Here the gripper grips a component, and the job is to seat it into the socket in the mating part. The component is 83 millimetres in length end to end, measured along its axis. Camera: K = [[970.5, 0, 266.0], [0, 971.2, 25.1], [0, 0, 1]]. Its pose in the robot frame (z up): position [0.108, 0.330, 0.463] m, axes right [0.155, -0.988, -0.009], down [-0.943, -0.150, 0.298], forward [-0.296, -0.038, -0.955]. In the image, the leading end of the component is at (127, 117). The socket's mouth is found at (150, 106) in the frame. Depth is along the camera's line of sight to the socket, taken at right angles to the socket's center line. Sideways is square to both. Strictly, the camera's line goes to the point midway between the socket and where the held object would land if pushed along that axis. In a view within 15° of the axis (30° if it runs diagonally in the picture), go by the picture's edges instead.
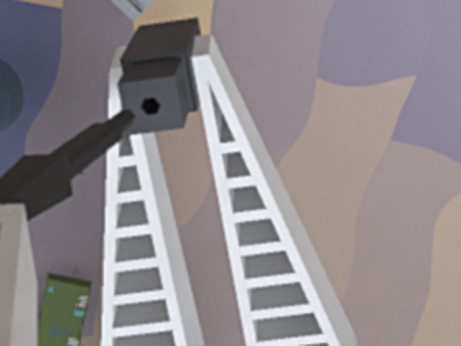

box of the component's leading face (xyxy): [118, 109, 135, 125]
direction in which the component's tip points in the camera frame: [0.18, -0.14, 0.97]
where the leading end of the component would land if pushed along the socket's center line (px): (135, 98)
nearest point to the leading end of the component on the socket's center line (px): (143, 125)
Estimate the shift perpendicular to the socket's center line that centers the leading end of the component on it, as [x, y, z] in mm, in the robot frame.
[-1.2, -3.4, 0.1]
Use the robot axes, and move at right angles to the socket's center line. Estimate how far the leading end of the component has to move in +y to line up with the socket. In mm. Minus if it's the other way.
-3
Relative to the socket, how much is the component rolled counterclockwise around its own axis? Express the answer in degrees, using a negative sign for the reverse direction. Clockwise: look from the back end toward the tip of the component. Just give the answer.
-2
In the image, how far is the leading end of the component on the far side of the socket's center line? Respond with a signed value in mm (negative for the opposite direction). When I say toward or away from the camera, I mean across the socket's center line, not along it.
0
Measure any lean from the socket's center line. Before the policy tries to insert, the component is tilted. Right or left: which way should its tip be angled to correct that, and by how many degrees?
Left, 11 degrees
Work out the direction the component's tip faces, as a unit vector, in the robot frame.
[-0.12, -0.19, -0.97]
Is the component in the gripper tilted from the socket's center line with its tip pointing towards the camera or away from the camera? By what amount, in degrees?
away, 2°
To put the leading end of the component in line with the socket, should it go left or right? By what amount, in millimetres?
right, 4 mm
